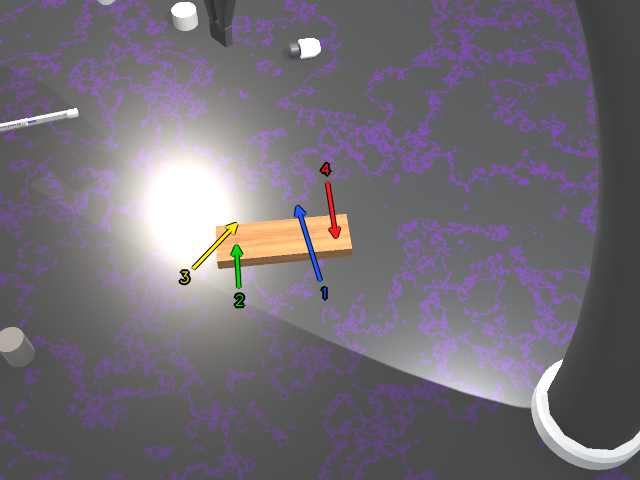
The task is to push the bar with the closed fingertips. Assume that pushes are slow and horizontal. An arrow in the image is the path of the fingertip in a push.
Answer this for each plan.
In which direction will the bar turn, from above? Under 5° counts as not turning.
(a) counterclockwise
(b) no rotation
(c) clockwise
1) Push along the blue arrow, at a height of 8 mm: a
